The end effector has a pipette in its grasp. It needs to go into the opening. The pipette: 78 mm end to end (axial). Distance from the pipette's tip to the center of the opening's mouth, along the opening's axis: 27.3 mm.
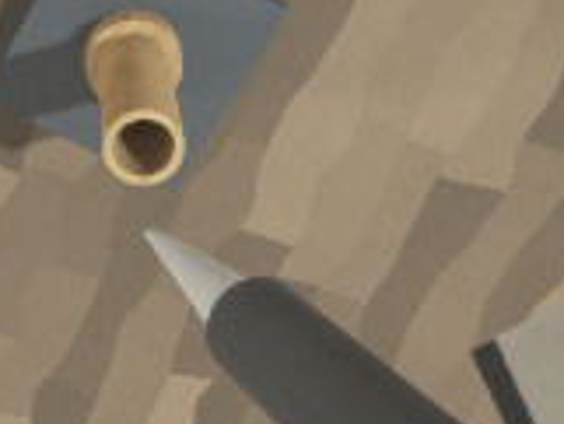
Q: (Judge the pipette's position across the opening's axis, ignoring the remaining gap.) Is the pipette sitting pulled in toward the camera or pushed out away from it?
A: Pulled in toward the camera, 1 mm.
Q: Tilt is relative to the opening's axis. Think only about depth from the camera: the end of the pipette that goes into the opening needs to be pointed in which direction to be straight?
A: Toward the camera
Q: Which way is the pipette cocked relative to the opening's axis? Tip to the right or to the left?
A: Left
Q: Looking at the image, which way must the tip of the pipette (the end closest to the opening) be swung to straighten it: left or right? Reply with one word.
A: right
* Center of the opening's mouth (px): (143, 148)
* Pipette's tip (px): (151, 233)
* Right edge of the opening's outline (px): (174, 144)
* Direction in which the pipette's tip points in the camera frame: [-0.27, -0.28, 0.92]
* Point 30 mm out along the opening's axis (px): (155, 250)
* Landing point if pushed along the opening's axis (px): (141, 142)
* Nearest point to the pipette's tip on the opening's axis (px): (154, 239)
